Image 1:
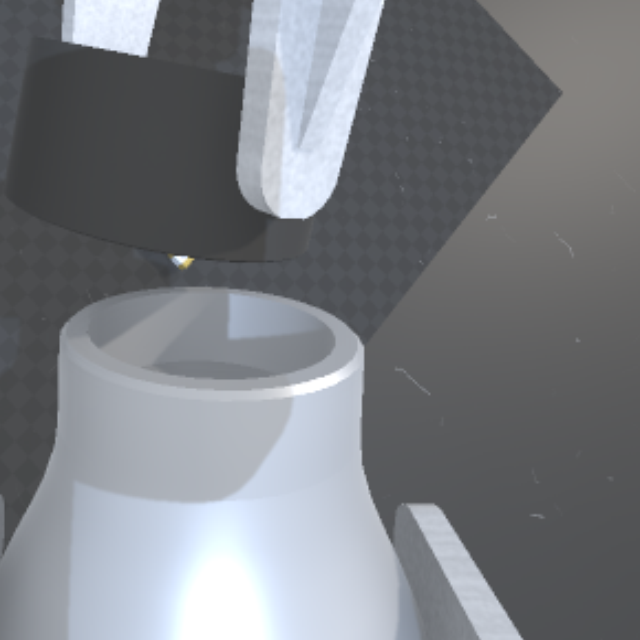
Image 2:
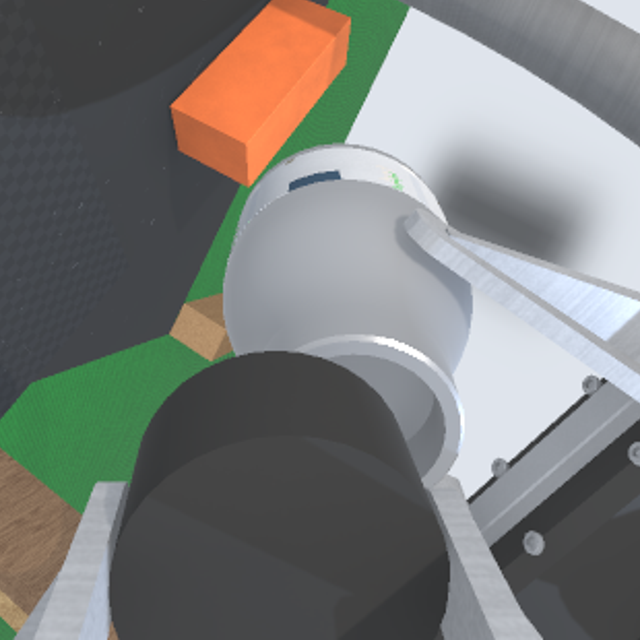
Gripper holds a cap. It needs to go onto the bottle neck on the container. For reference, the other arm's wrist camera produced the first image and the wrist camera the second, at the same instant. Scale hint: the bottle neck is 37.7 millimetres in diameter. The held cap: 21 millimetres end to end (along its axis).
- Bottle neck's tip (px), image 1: [210, 328]
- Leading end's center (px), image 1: [156, 213]
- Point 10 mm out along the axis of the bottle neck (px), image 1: [213, 250]
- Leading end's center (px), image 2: [272, 476]
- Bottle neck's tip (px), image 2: [355, 430]
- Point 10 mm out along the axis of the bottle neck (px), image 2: [359, 474]
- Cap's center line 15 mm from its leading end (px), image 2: [278, 551]
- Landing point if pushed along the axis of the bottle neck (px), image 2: [277, 421]
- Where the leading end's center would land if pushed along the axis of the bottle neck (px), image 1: [154, 298]

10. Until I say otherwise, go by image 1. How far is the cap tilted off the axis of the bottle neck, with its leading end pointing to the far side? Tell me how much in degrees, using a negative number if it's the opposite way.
1.0

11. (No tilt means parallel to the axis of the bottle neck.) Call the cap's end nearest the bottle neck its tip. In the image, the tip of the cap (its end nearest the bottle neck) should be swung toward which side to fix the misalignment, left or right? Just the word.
right

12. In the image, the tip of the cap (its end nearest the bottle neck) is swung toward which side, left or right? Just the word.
left

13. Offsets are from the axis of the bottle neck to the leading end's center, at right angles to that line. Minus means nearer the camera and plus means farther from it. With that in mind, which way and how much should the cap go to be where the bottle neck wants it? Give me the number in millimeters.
-11.5 mm

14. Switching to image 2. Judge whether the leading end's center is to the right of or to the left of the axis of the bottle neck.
Left

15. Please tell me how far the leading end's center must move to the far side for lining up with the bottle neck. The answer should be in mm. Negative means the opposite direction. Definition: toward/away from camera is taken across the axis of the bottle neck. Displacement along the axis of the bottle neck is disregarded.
1.4

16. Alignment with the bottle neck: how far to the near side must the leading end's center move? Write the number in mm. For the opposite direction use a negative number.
-1.4

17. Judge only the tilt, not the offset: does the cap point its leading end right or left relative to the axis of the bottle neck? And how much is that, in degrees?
6.8° left
